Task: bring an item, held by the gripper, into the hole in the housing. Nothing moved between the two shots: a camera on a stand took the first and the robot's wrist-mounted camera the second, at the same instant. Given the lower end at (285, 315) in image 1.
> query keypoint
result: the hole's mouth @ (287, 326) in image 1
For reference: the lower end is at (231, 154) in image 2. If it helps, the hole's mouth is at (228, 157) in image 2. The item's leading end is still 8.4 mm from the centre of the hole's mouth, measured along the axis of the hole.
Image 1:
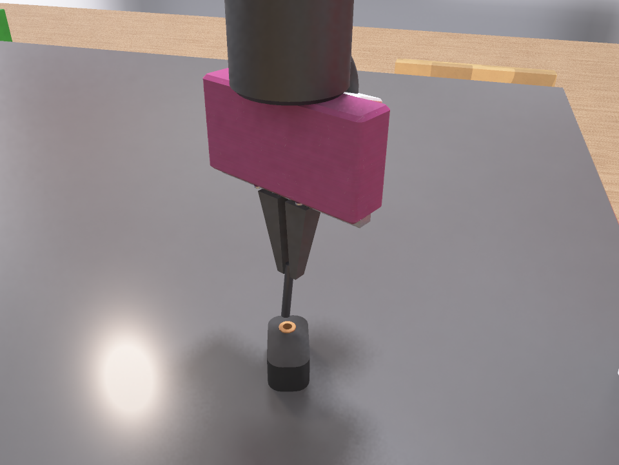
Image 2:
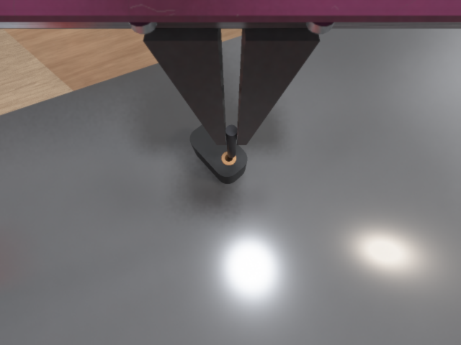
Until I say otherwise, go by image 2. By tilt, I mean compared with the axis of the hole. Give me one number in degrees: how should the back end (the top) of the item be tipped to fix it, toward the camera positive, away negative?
-7°
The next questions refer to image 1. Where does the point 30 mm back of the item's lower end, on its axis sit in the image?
(288, 278)
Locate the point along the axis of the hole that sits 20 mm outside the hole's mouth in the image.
(287, 303)
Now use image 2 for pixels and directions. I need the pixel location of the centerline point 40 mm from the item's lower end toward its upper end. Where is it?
(231, 131)
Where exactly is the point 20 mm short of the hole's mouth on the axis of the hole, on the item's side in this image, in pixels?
(228, 146)
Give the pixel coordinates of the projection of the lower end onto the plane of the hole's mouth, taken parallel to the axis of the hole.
(231, 158)
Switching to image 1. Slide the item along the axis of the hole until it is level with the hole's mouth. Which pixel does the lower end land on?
(285, 324)
